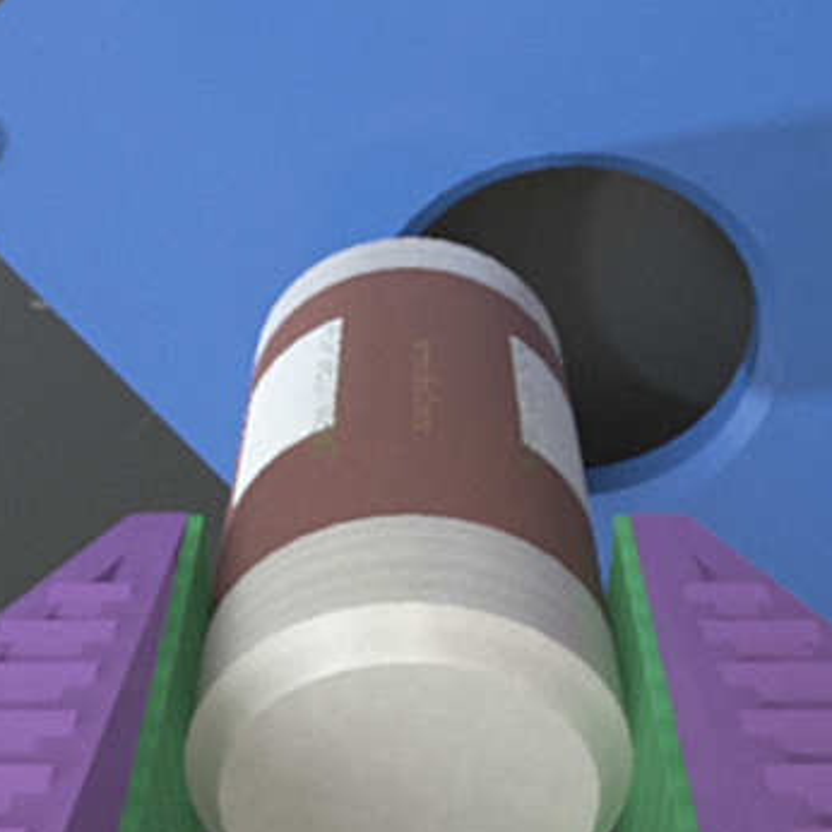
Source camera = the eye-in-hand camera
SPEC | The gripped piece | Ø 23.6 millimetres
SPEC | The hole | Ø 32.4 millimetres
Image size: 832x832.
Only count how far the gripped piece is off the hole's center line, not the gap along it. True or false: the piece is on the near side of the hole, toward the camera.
True
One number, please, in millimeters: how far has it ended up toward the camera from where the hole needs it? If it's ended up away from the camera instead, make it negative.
+3 mm
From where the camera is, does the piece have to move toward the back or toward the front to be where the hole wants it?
back
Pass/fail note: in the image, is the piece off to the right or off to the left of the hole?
Off to the left
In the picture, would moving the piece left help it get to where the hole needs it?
No
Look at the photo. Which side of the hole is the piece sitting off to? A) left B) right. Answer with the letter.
A
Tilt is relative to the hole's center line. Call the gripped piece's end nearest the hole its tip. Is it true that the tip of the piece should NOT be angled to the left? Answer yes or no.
yes
